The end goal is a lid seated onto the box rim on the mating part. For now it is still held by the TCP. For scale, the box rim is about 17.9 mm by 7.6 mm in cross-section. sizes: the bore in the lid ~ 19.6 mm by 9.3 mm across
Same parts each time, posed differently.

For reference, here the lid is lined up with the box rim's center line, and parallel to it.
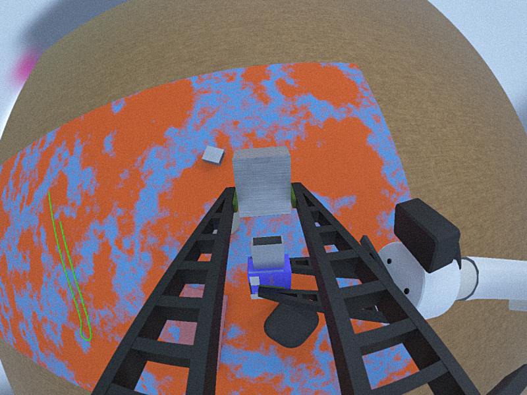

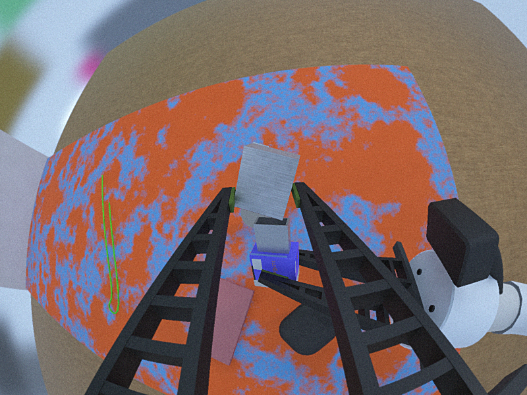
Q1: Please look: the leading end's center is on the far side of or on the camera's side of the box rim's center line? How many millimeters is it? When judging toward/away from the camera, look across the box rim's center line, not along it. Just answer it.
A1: camera's side, 3.3 mm
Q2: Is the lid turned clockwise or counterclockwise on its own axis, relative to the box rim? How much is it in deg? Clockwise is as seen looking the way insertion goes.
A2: counterclockwise, 2 deg
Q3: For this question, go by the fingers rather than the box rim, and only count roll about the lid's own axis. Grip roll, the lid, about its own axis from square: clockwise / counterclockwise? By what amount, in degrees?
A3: clockwise, 14 deg
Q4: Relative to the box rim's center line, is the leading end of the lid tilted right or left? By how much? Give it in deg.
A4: left, 18 deg
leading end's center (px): [260, 208]
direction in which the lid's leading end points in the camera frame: [-0.21, 0.91, 0.37]

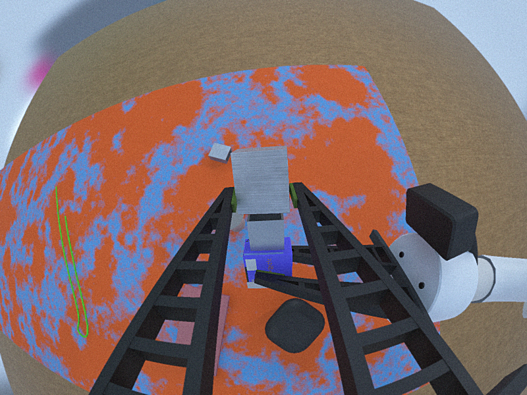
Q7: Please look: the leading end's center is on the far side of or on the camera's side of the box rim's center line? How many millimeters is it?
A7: camera's side, 0.2 mm
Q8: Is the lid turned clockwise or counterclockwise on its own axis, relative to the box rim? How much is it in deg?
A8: clockwise, 5 deg
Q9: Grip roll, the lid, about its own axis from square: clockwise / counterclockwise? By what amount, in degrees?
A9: clockwise, 8 deg
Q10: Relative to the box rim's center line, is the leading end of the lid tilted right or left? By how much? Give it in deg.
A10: 0 deg
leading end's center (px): [265, 208]
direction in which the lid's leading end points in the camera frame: [0.08, 0.94, 0.34]

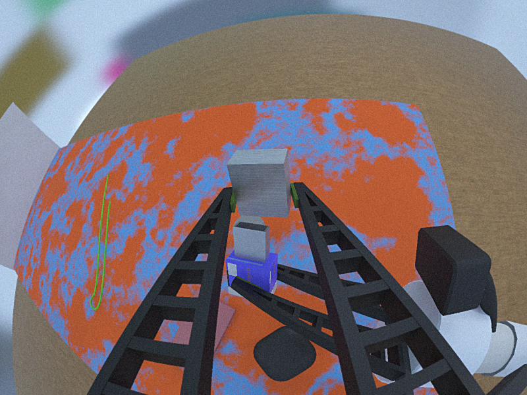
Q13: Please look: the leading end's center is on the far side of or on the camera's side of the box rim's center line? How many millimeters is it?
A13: camera's side, 1.4 mm
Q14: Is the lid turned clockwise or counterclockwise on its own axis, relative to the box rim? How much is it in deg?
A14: counterclockwise, 5 deg
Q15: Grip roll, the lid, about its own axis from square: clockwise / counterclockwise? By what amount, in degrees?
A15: clockwise, 14 deg
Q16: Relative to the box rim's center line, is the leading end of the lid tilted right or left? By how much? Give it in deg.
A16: right, 8 deg
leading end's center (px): [266, 207]
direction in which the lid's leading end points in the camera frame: [0.13, 0.79, 0.60]

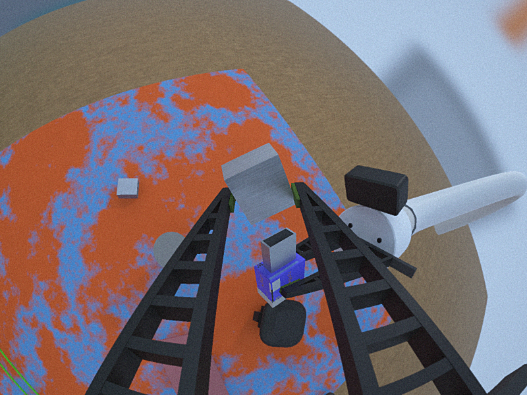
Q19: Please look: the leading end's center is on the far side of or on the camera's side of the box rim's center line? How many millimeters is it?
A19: far side, 4.7 mm
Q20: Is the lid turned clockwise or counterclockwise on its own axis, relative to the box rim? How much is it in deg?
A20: clockwise, 23 deg
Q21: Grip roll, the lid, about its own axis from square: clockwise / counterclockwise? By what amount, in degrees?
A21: counterclockwise, 13 deg
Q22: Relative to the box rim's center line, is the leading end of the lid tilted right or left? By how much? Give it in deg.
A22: right, 16 deg
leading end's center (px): [270, 206]
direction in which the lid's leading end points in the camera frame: [0.35, 0.71, 0.62]

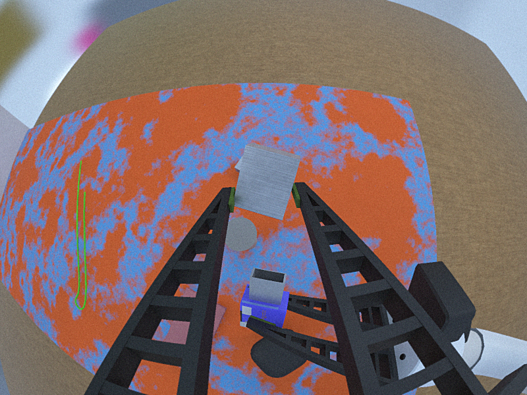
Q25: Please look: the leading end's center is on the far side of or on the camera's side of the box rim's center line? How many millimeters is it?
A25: far side, 14.2 mm
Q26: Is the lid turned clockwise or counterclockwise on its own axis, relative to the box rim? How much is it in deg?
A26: 0 deg
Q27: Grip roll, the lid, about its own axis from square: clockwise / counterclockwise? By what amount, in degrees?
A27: clockwise, 12 deg
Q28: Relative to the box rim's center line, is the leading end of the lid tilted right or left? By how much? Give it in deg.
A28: left, 9 deg
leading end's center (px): [259, 208]
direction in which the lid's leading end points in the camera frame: [-0.23, 0.91, 0.35]

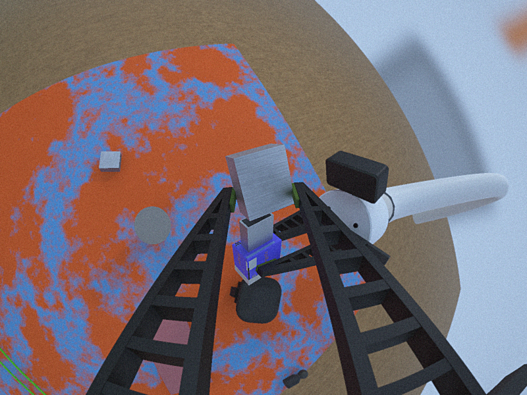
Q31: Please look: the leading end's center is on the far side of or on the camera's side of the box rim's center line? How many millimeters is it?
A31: camera's side, 5.9 mm
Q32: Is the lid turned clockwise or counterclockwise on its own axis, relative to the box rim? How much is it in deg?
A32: clockwise, 12 deg
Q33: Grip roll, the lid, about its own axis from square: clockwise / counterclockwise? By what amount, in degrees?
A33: counterclockwise, 24 deg
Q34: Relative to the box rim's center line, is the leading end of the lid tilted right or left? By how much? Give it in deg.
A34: right, 12 deg
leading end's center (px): [267, 208]
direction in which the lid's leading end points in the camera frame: [0.20, 0.91, 0.35]

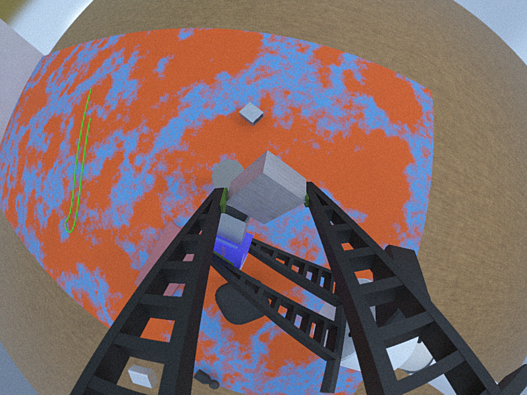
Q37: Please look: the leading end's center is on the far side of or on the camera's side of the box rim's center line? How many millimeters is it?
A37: far side, 0.5 mm
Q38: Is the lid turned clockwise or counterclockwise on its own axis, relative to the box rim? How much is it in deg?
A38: counterclockwise, 17 deg
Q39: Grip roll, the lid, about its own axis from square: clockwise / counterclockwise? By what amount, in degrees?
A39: clockwise, 14 deg
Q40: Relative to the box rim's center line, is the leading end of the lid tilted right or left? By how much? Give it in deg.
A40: left, 27 deg
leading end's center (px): [247, 203]
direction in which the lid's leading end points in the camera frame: [-0.63, 0.41, 0.66]
